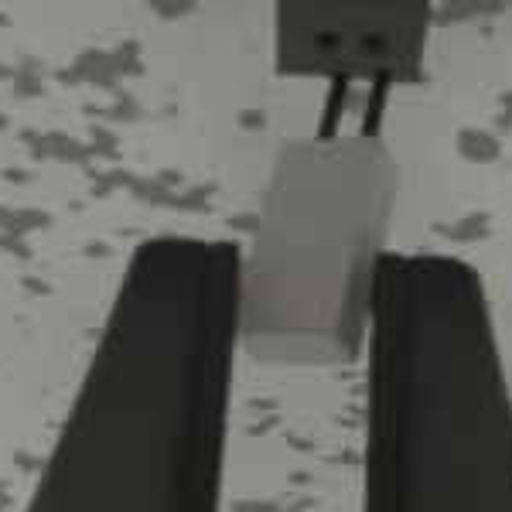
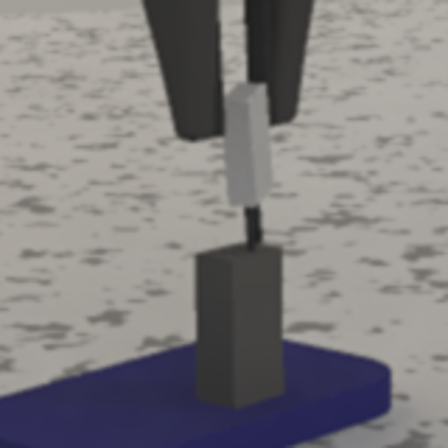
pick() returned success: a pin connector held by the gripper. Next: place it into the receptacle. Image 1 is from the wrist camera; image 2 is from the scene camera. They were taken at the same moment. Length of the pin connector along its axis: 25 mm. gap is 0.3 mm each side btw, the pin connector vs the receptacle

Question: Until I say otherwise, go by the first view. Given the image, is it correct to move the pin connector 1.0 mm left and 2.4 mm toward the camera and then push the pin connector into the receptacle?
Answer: No. Tilt the pin connector's rear end 9 degrees right and 3 degrees toward the camera, pivoting on its tip. Turn it 23 degrees clockwise, as seen from its rear end. Then make that move, and push it straight in.

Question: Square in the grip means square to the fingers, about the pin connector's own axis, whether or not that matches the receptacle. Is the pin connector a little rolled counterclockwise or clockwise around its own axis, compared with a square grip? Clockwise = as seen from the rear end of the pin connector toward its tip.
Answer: counterclockwise
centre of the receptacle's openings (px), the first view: (350, 43)
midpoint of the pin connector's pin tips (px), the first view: (362, 76)
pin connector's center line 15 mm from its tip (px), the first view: (322, 234)
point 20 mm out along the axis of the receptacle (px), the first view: (339, 257)
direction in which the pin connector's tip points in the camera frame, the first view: [0.20, -0.88, 0.44]
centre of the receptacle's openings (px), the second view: (238, 250)
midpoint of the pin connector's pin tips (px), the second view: (255, 245)
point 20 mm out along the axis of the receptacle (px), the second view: (236, 121)
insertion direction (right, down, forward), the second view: [0.05, 0.98, 0.20]
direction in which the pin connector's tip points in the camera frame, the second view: [0.13, 0.93, 0.33]
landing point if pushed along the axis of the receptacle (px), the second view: (255, 251)
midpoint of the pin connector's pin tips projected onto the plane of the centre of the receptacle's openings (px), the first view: (362, 66)

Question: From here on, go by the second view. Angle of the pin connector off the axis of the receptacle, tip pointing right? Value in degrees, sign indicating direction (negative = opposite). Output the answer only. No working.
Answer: 4

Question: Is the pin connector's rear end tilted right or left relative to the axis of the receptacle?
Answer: left
